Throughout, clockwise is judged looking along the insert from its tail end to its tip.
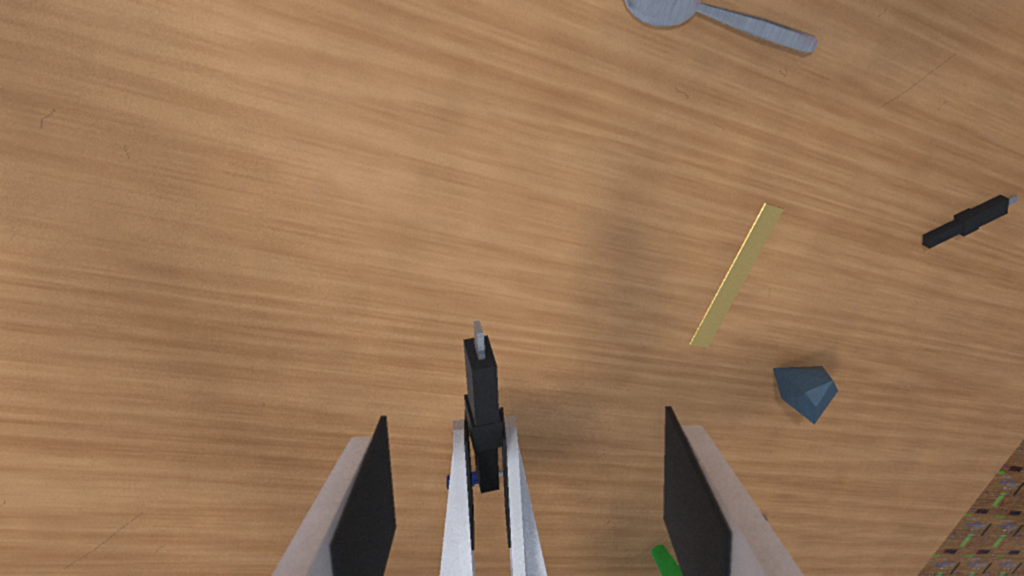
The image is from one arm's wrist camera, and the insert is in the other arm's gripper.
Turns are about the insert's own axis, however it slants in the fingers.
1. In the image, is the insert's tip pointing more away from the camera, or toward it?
Toward

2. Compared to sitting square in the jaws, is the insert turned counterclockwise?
No
